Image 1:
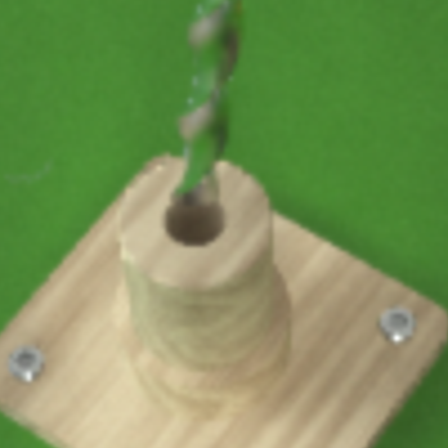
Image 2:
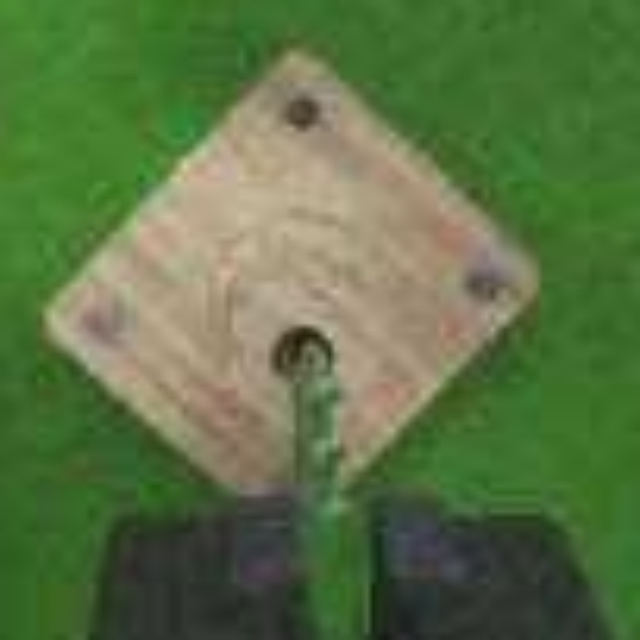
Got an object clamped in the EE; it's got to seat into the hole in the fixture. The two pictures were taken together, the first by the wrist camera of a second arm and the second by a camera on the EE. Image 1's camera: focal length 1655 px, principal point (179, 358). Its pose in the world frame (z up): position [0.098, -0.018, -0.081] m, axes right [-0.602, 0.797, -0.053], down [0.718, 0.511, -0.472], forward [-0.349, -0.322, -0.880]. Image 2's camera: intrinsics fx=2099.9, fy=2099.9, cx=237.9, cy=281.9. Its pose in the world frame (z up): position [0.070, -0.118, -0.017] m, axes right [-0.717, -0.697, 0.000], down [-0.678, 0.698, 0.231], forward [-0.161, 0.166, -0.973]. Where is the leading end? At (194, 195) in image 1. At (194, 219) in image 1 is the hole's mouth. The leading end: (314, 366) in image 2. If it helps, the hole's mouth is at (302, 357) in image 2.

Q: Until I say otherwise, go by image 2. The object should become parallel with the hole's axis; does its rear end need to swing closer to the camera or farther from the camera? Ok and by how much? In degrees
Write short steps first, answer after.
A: Leading end at (314, 366)
50 mm back along its center line: (331, 600)
If it were straight, that would be at (336, 535)
The difference has a component of 65.7 px farther from the camera
At about 11.68 px/mm, that's 65.7 / 11.68 = 5.6 mm
Its rear end leans asin(5.6 / 50) = 6° that way, so its leading end points closer to the camera
Answer: 6 degrees closer
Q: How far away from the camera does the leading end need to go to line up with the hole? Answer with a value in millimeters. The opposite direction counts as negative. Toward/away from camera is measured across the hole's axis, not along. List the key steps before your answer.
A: Image 2: leading end at (314, 366), hole at (302, 357)
Image 1: leading end at (194, 195), hole at (194, 219)
Let g be the gap along the axis, d the offset away from image 2's camera, and s the offset to the right in image 2
s ≈ 1.1 mm
In image 2 it looks 1.1 mm out along the axis: 0.27 g + 0.96 d - 0.01 s = 1.1
In image 1 it looks 2.5 mm out along the axis: 0.55 g + 0.15 d + 0.82 s = 2.5
Solving: g = 2.8 mm, d = 0.4 mm
Answer: -0.4
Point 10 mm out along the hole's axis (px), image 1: (190, 166)
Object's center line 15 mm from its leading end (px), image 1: (204, 109)
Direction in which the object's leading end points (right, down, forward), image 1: [-0.06, 0.48, 0.88]
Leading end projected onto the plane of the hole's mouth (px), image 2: (313, 359)
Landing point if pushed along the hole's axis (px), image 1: (195, 210)
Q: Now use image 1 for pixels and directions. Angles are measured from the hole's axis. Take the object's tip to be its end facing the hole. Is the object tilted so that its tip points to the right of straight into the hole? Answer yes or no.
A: no
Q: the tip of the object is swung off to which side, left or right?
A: left
